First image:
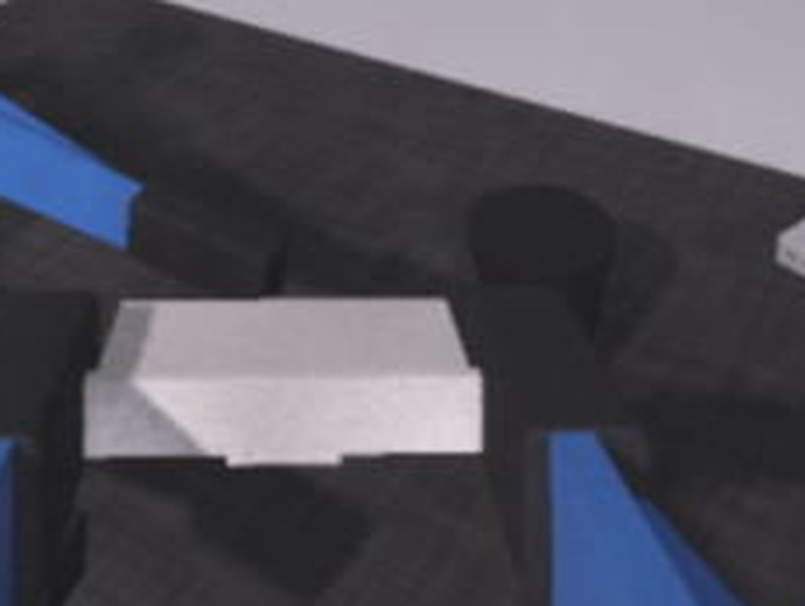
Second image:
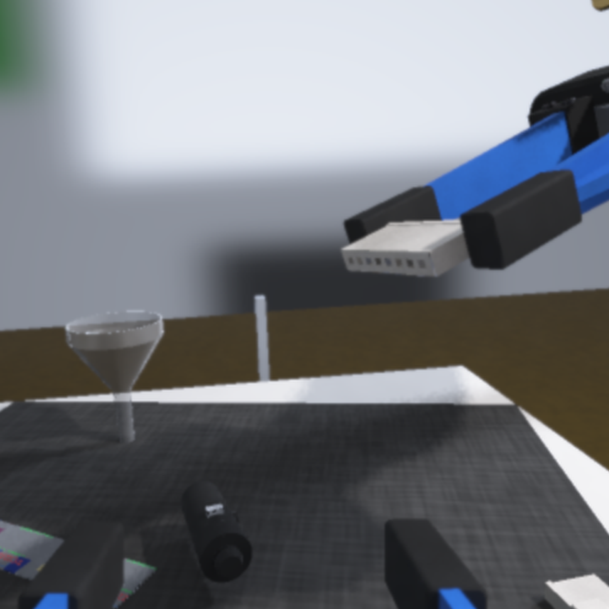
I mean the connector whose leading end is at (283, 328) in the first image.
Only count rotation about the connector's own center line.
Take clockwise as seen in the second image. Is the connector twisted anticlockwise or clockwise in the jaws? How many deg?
0°

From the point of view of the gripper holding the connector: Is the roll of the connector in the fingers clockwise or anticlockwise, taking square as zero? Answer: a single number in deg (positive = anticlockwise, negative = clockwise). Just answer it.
0

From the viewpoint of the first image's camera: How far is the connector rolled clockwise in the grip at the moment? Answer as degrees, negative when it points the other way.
0

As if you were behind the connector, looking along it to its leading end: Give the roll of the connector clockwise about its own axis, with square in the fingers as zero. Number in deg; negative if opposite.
0

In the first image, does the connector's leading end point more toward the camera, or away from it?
Away
